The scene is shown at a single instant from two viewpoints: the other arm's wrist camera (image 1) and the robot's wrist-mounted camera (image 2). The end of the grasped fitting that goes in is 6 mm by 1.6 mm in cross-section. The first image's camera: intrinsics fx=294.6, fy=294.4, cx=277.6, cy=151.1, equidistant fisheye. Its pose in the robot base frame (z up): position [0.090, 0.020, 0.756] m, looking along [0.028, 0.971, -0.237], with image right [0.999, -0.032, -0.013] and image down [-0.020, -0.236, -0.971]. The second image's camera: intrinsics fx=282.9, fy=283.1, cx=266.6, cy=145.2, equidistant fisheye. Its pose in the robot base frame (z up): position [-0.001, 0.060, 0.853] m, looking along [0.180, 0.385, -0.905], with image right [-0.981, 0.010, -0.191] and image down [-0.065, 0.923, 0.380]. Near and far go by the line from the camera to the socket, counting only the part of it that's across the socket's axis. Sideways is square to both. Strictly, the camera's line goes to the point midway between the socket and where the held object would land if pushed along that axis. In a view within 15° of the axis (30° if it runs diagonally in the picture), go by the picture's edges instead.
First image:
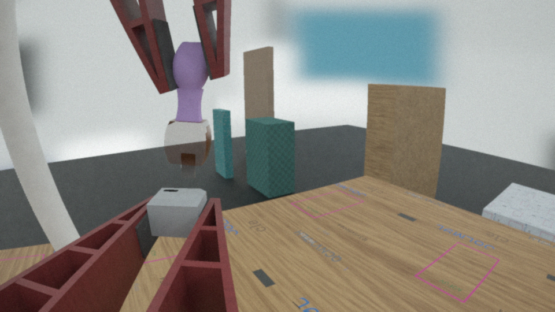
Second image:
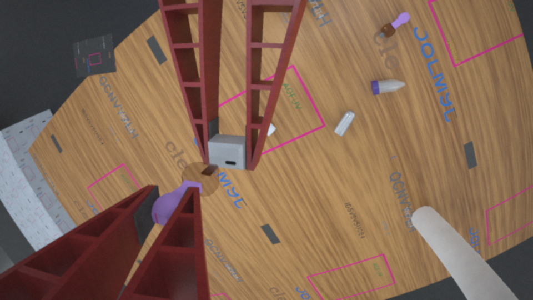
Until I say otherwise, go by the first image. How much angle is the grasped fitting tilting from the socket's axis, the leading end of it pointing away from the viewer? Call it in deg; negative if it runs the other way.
2
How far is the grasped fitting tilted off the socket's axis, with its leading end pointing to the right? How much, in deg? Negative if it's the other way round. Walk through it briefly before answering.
Leading end at [188, 177]
50 mm back along its center line: [192, 52]
If it were straight, that would be at [182, 52]
The difference has a component of 10.6 px to the right
At about 2.58 px/mm, that's 10.6 / 2.58 = 4.1 mm
Its back end leans asin(4.1 / 50) = 5° that way, so its leading end points to the left
=> -5
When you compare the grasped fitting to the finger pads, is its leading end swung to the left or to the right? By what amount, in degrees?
17° left
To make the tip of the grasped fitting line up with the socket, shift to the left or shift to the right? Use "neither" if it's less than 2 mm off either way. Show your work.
Leading end at [188, 177], socket at [170, 190]
Gap along the axis ≈ 5.9 mm
Pushed straight in, it lands at [189, 190]
Its miss has a component of 18.5 px to the right
Scale that way ≈ 2.35 px/mm
Offset = 18.5 / 2.35 = 7.9 mm
=> left
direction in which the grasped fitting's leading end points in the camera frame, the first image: [-0.09, 0.97, 0.24]
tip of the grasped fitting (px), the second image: [213, 166]
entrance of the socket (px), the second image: [230, 162]
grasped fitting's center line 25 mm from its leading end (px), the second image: [191, 187]
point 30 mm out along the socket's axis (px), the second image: [211, 189]
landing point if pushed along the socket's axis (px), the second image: [217, 161]
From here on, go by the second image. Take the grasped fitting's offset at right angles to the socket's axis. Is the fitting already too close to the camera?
No
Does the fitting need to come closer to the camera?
Yes.
